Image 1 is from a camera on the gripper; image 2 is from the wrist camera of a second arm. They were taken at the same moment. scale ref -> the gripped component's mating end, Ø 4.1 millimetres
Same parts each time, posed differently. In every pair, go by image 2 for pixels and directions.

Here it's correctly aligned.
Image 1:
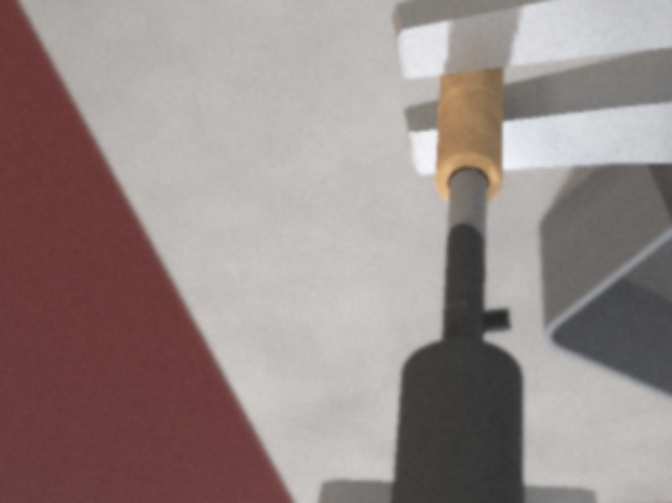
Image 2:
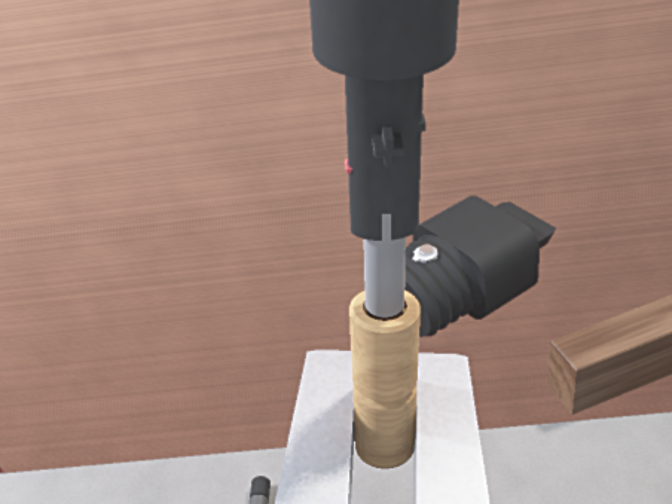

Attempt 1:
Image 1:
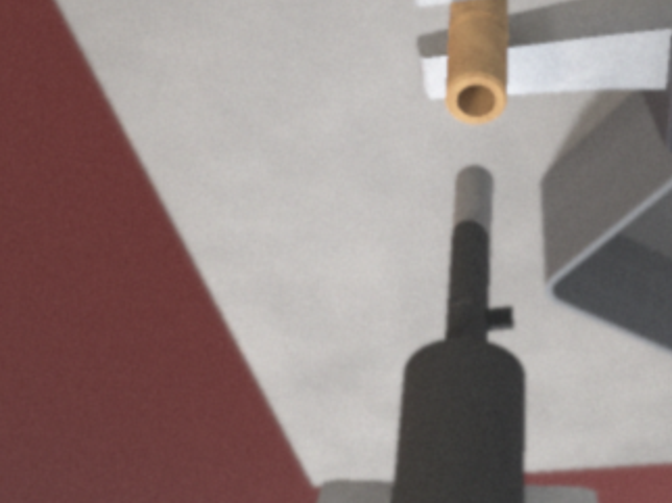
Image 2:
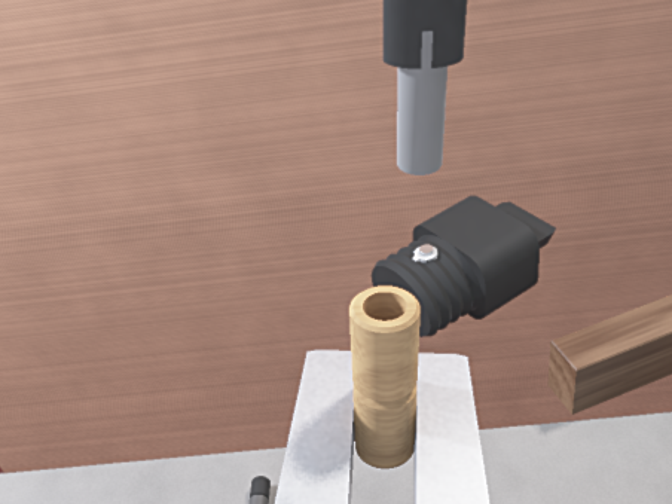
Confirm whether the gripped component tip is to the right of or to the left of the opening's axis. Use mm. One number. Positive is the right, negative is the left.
3.1

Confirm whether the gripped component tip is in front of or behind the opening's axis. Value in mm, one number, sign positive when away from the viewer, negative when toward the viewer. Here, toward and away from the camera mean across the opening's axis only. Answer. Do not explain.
-0.4

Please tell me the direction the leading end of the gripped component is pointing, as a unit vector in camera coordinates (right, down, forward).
[0.02, 0.73, 0.68]
